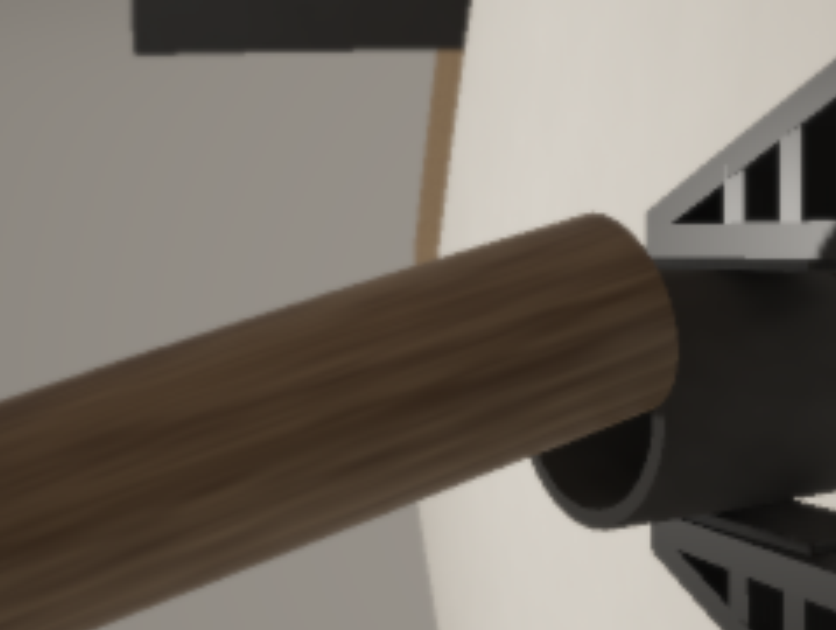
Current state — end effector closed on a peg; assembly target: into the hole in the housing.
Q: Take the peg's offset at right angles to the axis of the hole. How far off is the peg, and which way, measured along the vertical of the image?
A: 7.9 mm toward the top
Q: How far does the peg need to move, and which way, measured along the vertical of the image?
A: 7.9 mm toward the bottom
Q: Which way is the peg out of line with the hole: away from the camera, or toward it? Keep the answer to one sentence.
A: It is out of line toward the camera.
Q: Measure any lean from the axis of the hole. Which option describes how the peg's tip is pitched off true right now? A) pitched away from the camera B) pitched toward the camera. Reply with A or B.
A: B
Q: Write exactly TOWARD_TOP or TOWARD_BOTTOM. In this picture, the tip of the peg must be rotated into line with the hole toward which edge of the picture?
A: TOWARD_BOTTOM
